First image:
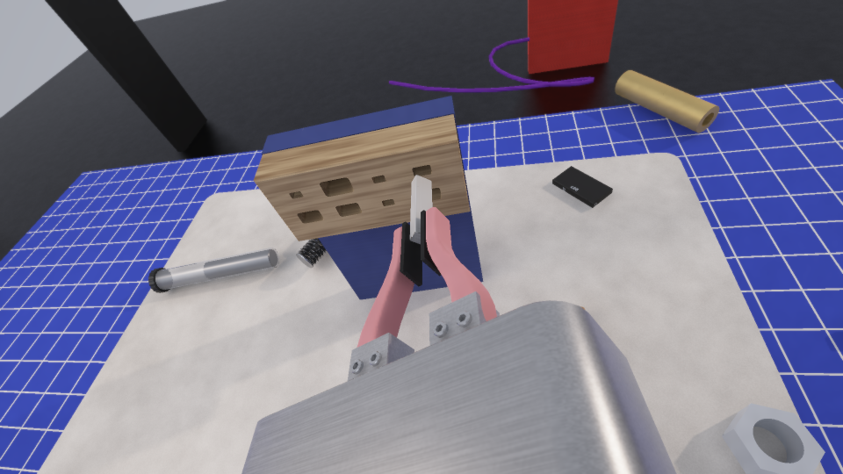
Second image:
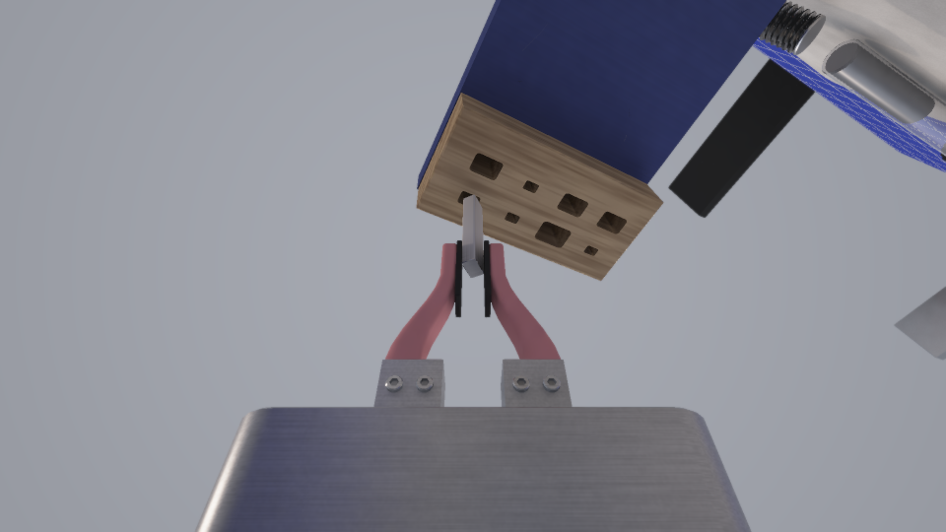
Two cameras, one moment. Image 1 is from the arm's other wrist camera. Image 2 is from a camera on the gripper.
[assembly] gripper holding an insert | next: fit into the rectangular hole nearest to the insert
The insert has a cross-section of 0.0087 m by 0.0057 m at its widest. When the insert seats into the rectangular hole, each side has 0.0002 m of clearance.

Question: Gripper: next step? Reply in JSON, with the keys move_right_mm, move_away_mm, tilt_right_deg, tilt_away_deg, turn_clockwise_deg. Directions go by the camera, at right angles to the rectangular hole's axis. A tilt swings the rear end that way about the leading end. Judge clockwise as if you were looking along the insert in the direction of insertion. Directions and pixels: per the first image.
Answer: {"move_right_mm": 0.6, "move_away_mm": -1.7, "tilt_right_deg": 2, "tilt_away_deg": 8, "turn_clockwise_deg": -39}

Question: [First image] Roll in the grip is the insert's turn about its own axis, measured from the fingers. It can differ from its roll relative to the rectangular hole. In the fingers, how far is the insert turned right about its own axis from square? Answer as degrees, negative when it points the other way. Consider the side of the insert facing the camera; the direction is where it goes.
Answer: -25
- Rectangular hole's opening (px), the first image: (422, 171)
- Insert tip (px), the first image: (421, 181)
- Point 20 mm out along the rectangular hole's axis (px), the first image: (423, 199)
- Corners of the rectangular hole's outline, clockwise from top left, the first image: (411, 168), (430, 164), (432, 173), (414, 177)
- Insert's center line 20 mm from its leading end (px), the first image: (421, 207)
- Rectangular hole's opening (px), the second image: (468, 200)
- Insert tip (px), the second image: (472, 203)
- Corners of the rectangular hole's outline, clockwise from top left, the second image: (462, 190), (481, 198), (475, 209), (456, 201)
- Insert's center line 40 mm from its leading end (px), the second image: (472, 265)
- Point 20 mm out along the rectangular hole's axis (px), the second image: (471, 221)
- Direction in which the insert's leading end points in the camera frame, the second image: [0.00, -0.68, 0.74]
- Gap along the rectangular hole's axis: 6 mm
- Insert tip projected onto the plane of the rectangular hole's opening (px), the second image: (472, 197)
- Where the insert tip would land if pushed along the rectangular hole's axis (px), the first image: (421, 173)

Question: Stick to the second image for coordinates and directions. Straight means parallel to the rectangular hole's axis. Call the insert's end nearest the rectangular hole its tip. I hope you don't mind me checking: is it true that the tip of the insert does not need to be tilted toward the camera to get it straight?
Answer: Yes
